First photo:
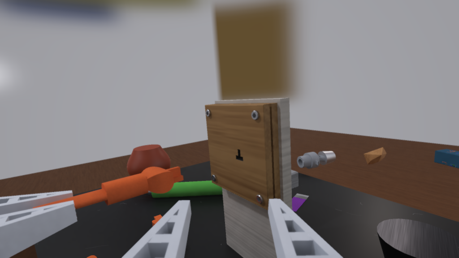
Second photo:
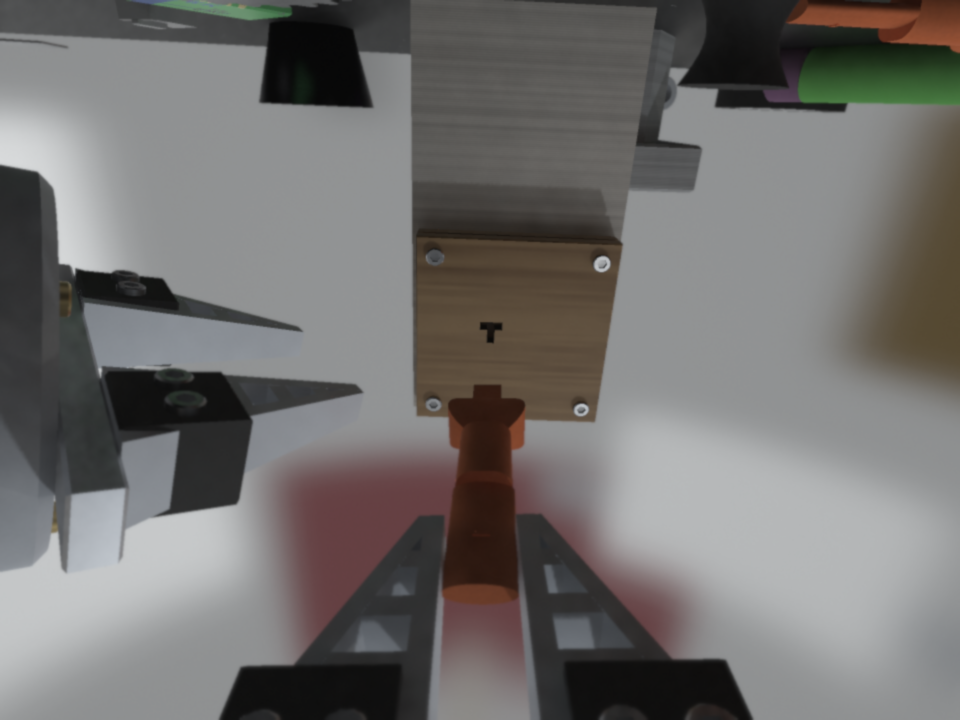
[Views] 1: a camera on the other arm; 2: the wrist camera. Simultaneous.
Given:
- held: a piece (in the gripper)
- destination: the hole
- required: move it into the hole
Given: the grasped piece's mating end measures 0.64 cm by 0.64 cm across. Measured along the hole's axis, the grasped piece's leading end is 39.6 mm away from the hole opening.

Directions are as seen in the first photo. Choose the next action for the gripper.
Swing the piece's tail end 3° away from the viewer, pivoting on its tip. Turn it 3° clockwise, as seen from its tail end. Move the piece 0.7 mm toward the top of the picture and 1.7 mm away from the viewer. Then push it straight in.
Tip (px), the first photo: (179, 172)
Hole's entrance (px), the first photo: (239, 154)
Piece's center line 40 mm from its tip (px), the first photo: (87, 199)
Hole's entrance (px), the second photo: (490, 332)
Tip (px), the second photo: (487, 395)
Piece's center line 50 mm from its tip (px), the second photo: (480, 560)
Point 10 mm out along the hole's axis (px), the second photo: (491, 346)
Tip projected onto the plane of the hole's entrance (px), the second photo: (484, 332)
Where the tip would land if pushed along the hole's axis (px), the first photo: (241, 155)
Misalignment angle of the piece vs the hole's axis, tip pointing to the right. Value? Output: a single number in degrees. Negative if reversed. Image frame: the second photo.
3
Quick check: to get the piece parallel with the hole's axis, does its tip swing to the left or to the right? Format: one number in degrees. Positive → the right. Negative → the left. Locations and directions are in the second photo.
-3
